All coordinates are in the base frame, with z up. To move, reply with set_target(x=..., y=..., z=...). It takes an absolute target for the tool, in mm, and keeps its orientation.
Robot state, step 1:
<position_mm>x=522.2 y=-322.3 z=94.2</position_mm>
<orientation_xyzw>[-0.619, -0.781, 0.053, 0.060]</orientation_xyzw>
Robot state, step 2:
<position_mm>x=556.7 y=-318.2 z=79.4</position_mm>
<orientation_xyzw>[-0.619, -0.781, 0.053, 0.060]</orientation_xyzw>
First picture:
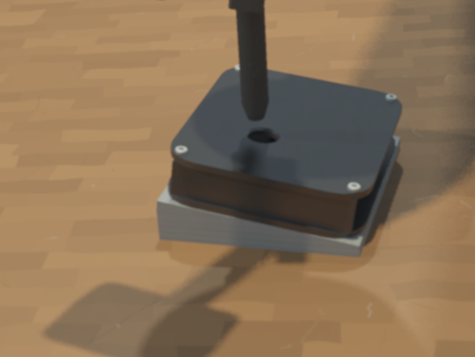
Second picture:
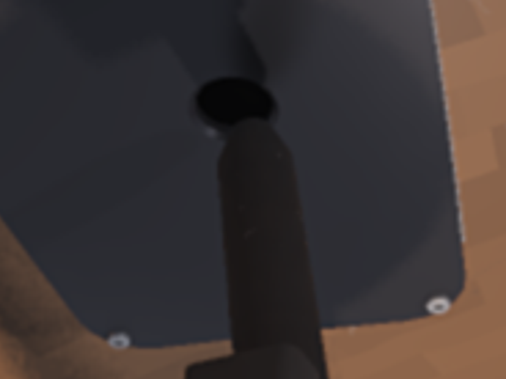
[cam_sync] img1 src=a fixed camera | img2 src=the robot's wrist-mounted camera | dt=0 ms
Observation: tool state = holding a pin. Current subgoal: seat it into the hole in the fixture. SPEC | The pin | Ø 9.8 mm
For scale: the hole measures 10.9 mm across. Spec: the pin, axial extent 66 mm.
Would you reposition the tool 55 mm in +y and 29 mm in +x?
set_target(x=585.7, y=-263.2, z=79.4)

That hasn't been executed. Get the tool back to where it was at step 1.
set_target(x=522.2, y=-322.3, z=94.2)
